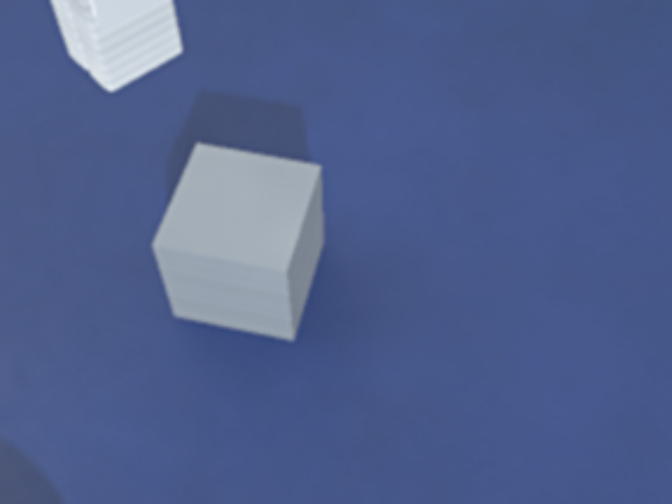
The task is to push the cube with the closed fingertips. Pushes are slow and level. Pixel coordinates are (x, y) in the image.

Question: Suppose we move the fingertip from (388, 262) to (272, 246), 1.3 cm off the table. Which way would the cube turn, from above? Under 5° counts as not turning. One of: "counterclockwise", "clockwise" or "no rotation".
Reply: no rotation
